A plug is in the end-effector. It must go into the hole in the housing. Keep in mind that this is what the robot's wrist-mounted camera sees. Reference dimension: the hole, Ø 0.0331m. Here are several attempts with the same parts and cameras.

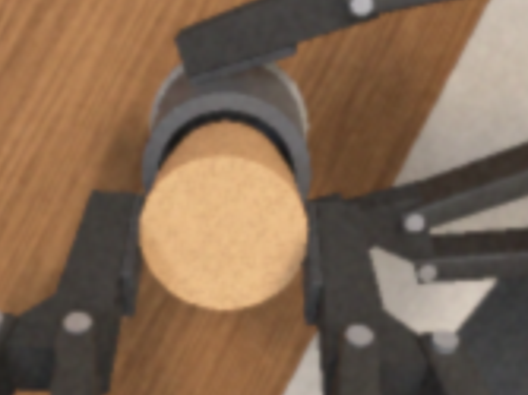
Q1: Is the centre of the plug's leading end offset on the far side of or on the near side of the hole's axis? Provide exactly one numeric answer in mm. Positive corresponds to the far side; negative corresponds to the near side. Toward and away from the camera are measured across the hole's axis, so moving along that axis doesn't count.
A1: 0.0
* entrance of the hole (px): (226, 177)
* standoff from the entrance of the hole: 0.1 mm

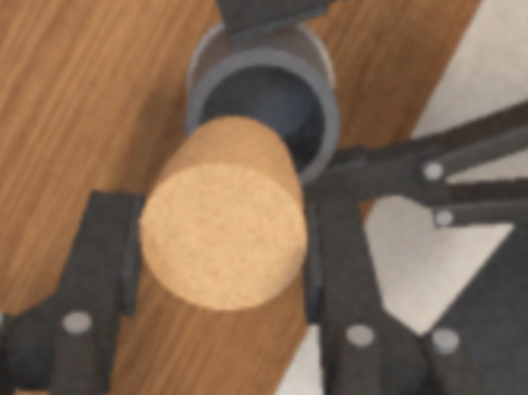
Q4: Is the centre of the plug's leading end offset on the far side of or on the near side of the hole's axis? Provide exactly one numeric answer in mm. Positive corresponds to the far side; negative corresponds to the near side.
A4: 1.8
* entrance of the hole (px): (262, 128)
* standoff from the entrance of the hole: 24.7 mm

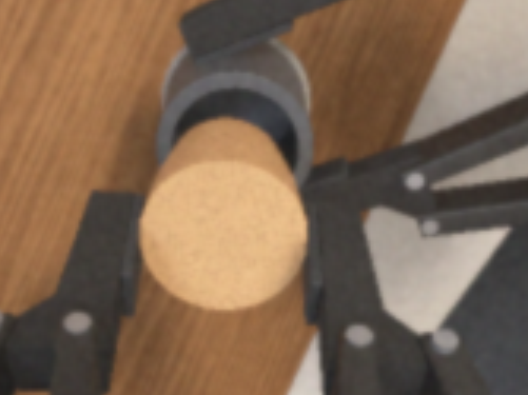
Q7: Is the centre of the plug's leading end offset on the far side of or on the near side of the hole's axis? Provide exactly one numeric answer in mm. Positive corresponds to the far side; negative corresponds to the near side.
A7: -1.2
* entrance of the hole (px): (235, 151)
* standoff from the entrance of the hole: 17.3 mm

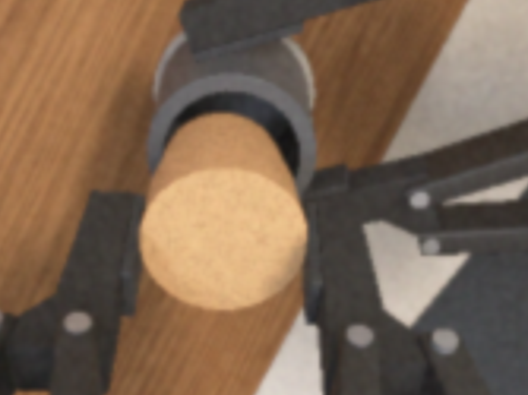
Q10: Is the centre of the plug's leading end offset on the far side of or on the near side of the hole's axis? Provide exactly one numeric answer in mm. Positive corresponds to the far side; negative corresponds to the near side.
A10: 1.6
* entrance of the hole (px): (231, 157)
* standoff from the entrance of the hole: 2.4 mm

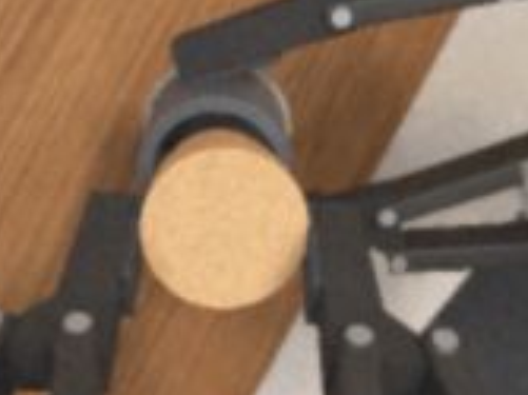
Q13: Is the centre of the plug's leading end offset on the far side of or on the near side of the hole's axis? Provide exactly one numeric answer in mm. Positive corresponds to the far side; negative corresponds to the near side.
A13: -3.7
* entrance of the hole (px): (216, 173)
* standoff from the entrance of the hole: 17.8 mm

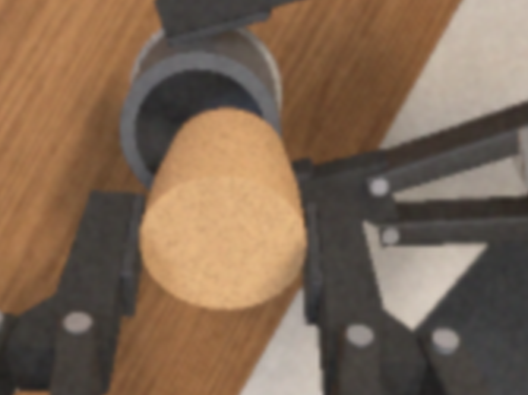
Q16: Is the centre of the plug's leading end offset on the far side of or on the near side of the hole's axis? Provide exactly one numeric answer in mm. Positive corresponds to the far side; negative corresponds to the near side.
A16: 0.5
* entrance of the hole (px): (200, 135)
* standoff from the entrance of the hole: 15.3 mm

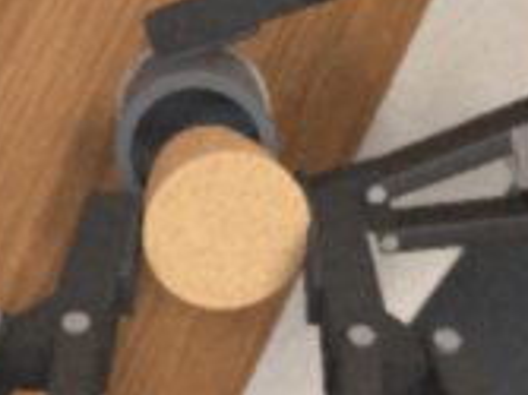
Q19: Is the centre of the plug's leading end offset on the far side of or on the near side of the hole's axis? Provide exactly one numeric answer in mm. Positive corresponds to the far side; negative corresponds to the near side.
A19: 3.4
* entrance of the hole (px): (196, 154)
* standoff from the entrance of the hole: 11.1 mm

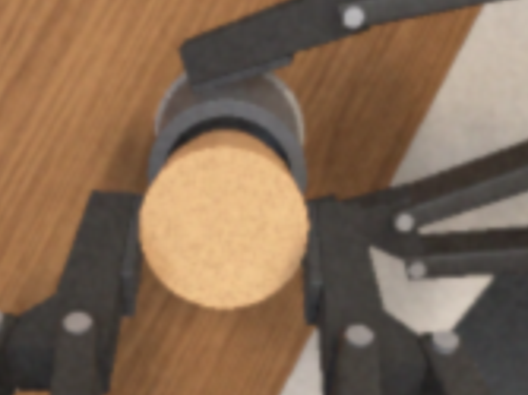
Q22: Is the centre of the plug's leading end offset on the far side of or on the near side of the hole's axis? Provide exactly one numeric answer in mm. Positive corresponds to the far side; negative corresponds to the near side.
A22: -2.7
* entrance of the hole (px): (227, 179)
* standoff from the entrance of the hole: 12.0 mm
